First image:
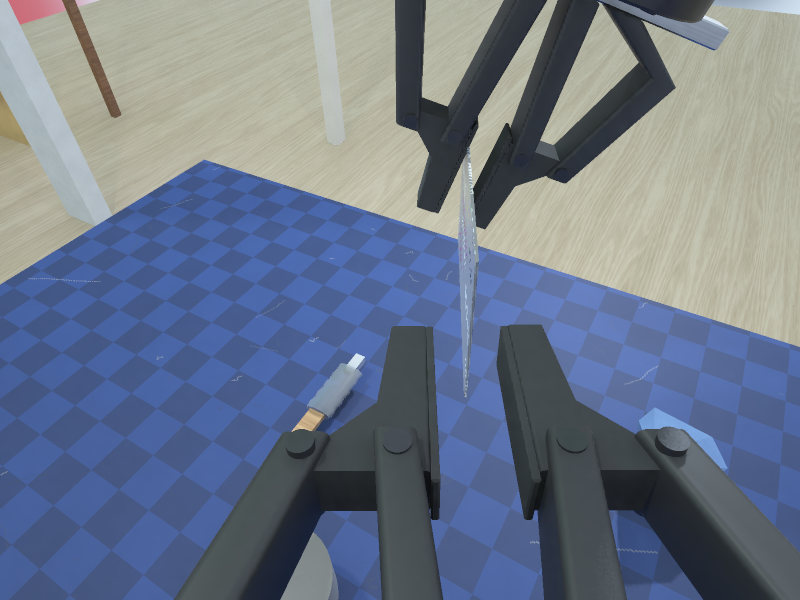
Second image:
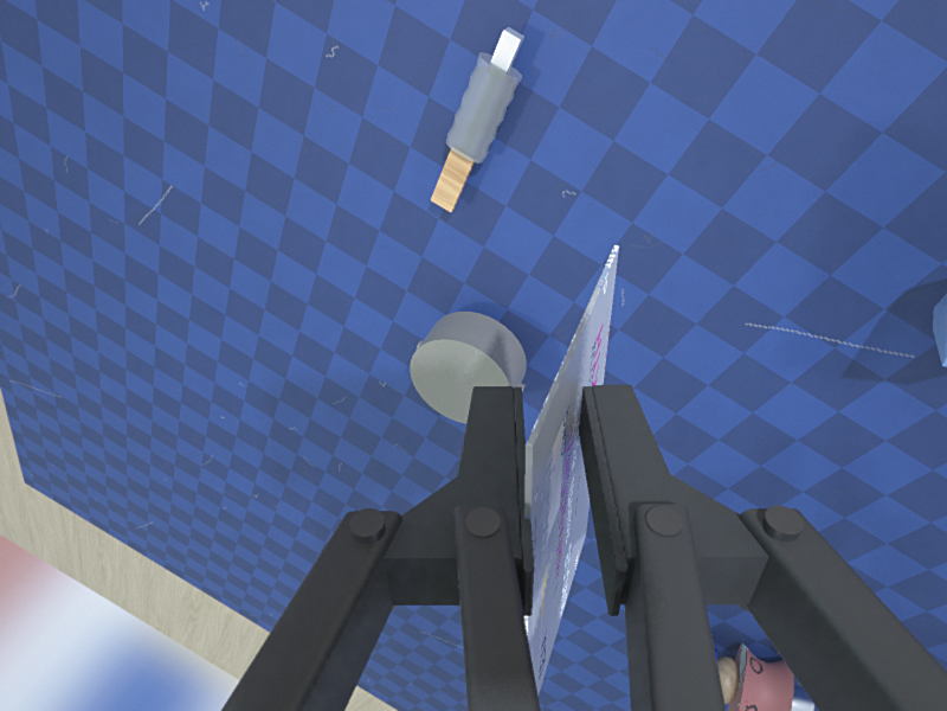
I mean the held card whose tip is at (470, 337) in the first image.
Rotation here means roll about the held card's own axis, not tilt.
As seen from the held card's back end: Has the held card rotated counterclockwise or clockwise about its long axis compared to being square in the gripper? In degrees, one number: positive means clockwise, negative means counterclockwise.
20
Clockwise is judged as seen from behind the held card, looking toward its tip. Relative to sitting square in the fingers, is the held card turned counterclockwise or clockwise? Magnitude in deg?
20° clockwise
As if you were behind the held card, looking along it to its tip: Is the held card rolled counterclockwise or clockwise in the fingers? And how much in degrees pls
20° clockwise
